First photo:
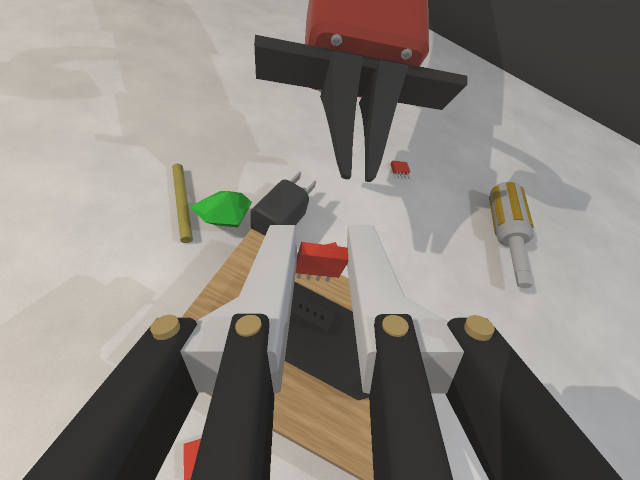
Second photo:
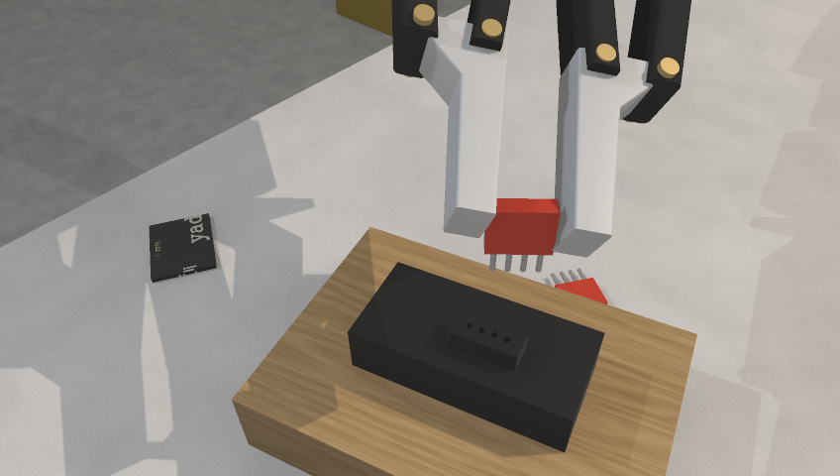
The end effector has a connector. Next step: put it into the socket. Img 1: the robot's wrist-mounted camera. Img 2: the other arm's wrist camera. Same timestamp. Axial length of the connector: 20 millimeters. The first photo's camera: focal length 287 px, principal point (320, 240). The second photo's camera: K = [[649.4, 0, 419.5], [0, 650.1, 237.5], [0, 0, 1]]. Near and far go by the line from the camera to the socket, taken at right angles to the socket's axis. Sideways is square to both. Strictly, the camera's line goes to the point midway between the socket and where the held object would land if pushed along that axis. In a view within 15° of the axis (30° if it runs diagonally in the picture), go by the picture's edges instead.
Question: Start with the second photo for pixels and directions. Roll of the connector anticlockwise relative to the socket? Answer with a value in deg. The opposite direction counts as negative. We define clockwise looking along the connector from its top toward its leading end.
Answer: +24
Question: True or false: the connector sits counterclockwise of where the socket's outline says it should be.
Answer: True.
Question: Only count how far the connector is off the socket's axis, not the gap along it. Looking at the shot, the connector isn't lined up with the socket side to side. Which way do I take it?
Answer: Left
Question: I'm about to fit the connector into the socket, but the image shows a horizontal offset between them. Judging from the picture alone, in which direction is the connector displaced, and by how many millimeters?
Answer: Right, 4.9 mm.
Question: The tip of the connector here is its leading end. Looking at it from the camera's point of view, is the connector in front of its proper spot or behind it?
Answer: front
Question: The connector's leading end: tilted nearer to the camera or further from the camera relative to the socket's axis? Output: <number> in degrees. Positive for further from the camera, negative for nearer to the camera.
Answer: 0
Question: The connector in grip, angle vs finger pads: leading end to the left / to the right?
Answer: Right
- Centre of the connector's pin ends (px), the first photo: (313, 278)
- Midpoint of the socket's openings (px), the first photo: (311, 311)
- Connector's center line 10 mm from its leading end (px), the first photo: (318, 265)
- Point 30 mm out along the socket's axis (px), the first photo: (328, 281)
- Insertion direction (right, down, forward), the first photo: [-0.21, 0.54, 0.81]
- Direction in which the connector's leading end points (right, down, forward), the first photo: [-0.21, 0.54, 0.81]
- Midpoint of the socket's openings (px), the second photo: (488, 332)
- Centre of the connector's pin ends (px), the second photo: (515, 269)
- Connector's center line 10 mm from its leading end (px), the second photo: (519, 237)
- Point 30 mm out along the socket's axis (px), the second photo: (495, 249)
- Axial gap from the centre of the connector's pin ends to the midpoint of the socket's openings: 26.1 mm
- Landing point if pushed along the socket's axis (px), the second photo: (506, 340)
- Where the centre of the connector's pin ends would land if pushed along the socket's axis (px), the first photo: (301, 305)
